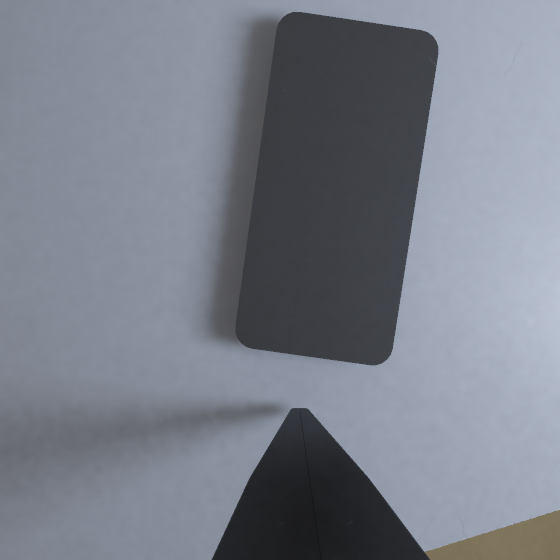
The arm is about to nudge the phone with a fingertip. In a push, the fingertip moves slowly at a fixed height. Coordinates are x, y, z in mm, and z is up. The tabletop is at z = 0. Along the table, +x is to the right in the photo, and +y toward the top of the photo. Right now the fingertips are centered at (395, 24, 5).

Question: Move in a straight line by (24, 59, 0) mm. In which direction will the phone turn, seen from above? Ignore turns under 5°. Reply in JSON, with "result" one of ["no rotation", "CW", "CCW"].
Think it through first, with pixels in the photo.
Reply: The push goes from (299, 411) to (351, 284).
In the photo, it goes mostly up.
The center of mass is at (334, 193).
The push's line passes right of the center of mass.
Pushing up, right of the center of mass, turns it counterclockwise.
Answer: {"result": "CCW"}

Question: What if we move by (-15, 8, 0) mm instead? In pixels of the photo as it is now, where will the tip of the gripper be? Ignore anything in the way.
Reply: (266, 394)

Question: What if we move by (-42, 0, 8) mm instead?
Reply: (205, 419)

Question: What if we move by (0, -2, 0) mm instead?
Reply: (299, 414)

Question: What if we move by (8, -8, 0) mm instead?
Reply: (317, 428)
